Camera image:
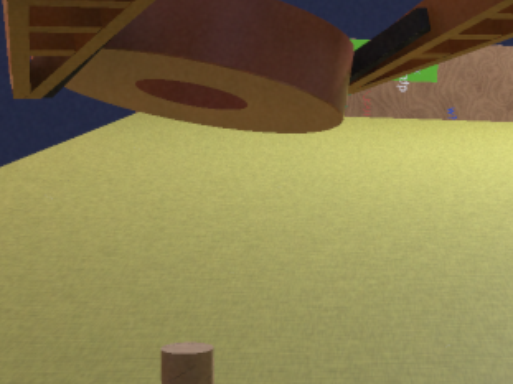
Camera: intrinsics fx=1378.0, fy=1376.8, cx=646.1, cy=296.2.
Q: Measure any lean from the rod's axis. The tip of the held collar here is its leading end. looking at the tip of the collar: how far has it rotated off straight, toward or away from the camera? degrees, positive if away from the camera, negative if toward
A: -15°
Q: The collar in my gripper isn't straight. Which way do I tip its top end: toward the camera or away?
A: Toward the camera.
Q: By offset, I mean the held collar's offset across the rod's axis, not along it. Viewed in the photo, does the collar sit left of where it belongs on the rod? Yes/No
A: No
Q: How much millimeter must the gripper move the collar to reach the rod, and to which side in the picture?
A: 1.5 mm to the left
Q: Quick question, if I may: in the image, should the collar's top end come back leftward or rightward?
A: It should come back 9° leftward.
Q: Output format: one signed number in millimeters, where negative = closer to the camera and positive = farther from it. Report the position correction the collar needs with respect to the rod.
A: 3.6
